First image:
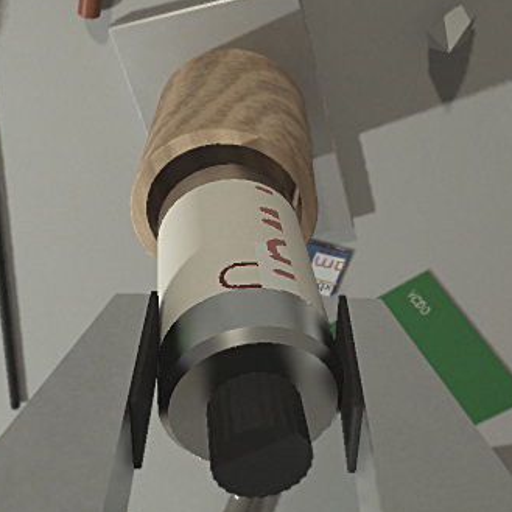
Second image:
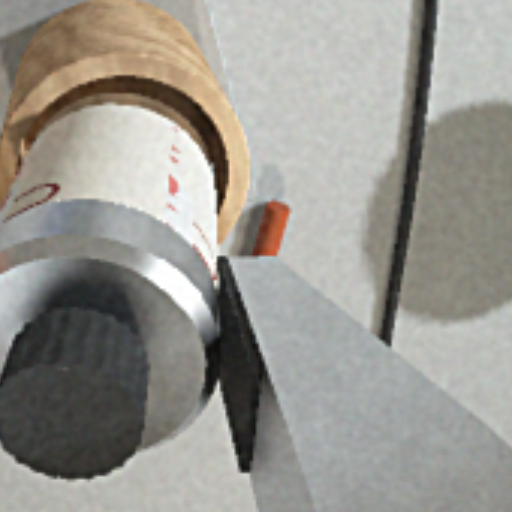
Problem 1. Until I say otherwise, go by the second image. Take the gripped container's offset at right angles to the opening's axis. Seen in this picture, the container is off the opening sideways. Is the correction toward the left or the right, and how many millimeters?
Toward the right, 0.6 mm
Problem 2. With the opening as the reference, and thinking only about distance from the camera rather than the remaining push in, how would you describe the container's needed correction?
Further from the camera
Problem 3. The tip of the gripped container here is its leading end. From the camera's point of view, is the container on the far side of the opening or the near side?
The near side
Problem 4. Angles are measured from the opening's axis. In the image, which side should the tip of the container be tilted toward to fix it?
Left
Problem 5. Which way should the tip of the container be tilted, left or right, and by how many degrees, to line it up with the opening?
Left, 7 degrees
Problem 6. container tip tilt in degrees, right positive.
7
